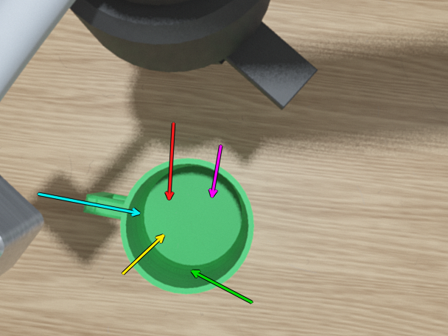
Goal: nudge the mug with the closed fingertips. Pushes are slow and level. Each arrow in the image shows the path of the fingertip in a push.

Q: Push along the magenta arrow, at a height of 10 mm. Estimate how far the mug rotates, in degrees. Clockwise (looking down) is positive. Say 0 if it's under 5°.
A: 24
